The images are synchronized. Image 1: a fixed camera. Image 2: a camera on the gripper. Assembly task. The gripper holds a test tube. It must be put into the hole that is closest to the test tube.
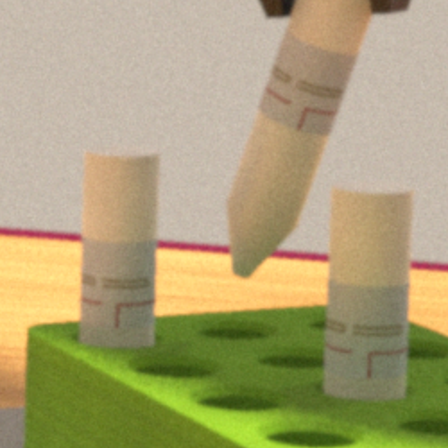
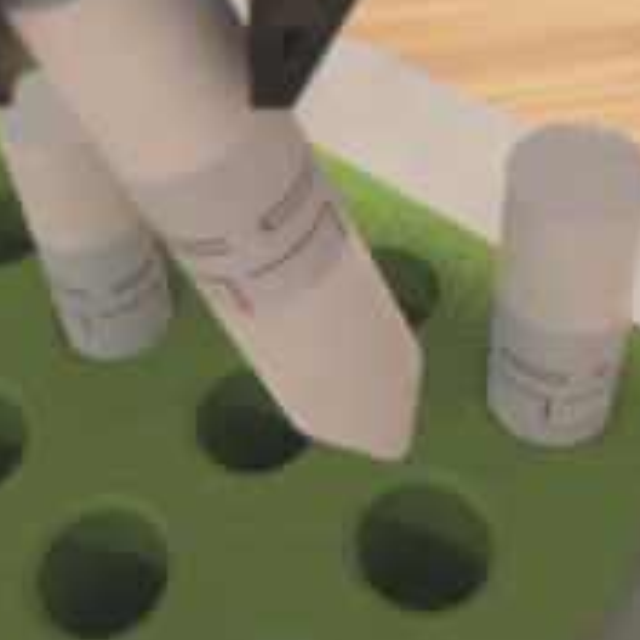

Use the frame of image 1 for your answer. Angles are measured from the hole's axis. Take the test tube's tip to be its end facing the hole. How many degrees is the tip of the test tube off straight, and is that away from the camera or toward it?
8°, away from the camera
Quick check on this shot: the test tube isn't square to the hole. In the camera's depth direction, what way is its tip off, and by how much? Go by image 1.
Away from the camera, 8°
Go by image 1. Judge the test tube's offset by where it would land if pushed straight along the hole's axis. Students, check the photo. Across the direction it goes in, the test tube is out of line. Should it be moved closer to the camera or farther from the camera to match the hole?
Farther
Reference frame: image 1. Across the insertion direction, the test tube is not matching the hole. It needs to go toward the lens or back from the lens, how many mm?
Back from the lens, 6 mm.
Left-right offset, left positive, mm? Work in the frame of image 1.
-1 mm
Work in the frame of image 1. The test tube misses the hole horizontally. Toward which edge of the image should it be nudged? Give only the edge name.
left
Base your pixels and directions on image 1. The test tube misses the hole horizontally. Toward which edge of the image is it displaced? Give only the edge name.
right
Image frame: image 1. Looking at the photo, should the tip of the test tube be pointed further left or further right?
It should be pointed further right.
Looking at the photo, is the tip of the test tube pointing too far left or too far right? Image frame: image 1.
It's pointing too far left.
